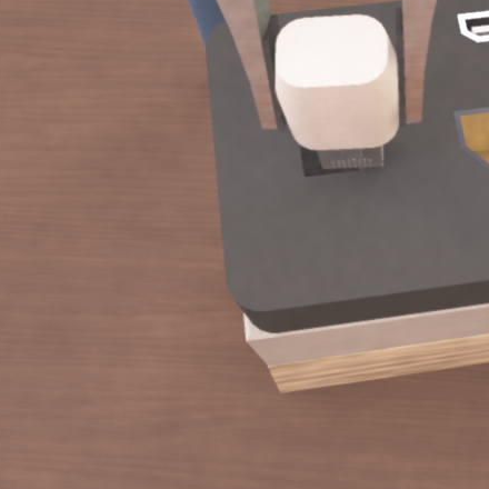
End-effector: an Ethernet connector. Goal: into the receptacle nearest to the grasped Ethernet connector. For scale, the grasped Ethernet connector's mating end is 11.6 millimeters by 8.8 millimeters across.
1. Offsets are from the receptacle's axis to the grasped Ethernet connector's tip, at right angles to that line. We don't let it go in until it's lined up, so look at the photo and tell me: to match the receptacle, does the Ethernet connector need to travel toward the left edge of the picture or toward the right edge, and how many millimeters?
Toward the left edge, 4.1 mm
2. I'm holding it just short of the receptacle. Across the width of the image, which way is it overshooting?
To the right.
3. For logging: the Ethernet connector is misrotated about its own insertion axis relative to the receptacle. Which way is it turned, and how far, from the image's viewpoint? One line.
clockwise 8 degrees
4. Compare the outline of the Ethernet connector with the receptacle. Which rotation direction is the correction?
Counterclockwise
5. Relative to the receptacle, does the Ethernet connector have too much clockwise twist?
Yes.
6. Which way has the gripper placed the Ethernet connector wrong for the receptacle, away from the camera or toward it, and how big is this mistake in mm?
Away from the camera, 0.6 mm.
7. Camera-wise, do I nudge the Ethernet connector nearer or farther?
nearer
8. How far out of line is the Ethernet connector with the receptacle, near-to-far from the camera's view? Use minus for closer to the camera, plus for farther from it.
+0.6 mm
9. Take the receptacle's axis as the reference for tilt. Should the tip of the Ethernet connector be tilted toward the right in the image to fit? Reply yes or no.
no
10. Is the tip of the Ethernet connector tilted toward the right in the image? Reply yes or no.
yes
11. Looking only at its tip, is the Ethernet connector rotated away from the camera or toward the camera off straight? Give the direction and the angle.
Away from the camera, 2°
